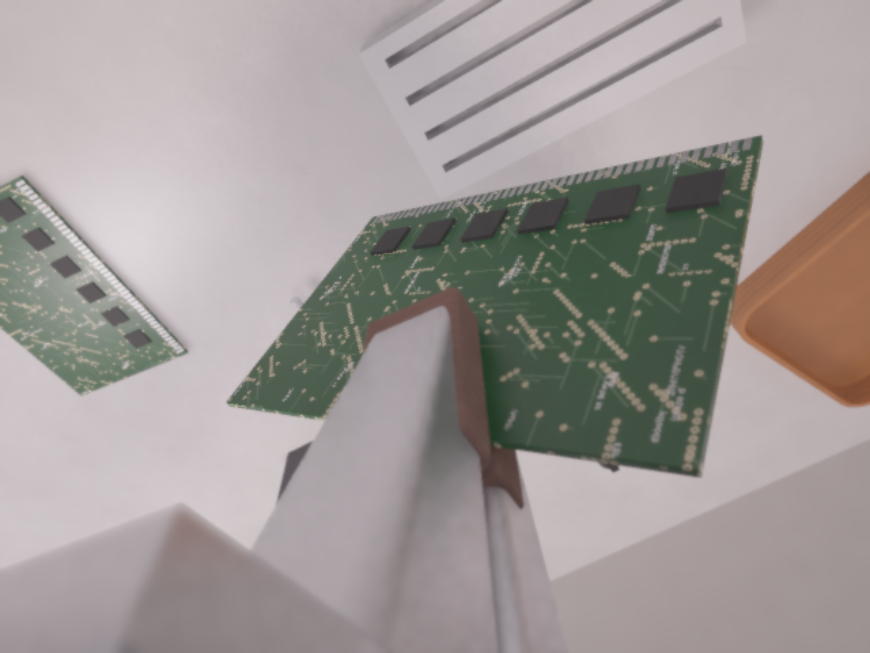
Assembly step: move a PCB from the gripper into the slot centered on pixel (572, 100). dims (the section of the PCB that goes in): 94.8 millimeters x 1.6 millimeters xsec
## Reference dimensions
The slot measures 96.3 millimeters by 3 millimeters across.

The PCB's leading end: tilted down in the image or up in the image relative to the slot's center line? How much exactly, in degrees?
15° up

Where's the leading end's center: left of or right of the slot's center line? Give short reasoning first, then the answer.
Leading end at (520, 188), slot at (572, 100)
Gap along the axis ≈ 69.0 mm
Pushed straight in, it lands at (486, 105)
Its miss has a component of 86.2 px left
Scale that way ≈ 3.02 px/mm
Offset = 86.2 / 3.02 = 28.5 mm
Answer: left

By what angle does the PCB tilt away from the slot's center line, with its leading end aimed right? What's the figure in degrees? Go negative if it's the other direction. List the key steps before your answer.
Leading end at (520, 188)
30 mm back along its center line: (467, 278)
If it were straight, that would be at (547, 254)
The difference has a component of 72.3 px left
At about 5.26 px/mm, that's 72.3 / 5.26 = 13.7 mm
Its back end leans asin(13.7 / 30) = 27° that way, so its leading end points right
Answer: +27

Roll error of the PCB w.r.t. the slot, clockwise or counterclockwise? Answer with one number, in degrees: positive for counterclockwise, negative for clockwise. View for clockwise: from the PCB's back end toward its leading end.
0

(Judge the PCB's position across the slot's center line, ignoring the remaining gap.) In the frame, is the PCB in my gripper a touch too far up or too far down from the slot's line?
down

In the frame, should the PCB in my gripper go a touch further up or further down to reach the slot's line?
up

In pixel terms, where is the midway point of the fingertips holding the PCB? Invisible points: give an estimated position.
(436, 344)

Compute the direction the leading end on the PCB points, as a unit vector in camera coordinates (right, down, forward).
[0.43, -0.73, 0.53]

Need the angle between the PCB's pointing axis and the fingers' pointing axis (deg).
30
